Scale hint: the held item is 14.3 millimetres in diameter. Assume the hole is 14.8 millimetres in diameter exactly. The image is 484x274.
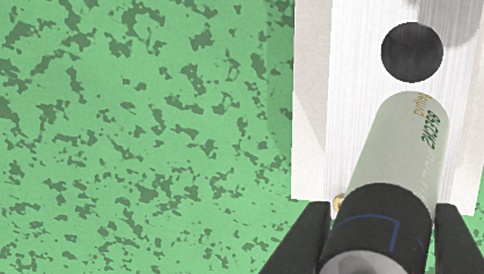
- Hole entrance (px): (411, 53)
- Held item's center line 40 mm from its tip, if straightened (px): (413, 249)
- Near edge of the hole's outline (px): (411, 21)
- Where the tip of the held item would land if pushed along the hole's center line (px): (411, 53)
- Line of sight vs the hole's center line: 20°
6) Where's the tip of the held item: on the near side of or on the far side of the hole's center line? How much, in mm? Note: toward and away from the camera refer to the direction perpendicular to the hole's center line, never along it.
0 mm
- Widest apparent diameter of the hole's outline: 63 px
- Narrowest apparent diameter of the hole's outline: 61 px
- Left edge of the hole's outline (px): (380, 53)
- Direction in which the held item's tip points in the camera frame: [0.13, -0.55, 0.82]
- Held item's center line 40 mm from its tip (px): (378, 247)
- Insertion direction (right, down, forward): [0.00, -0.56, 0.83]
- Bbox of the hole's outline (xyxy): [380, 21, 443, 83]
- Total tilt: 7°
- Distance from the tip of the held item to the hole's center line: 0 mm
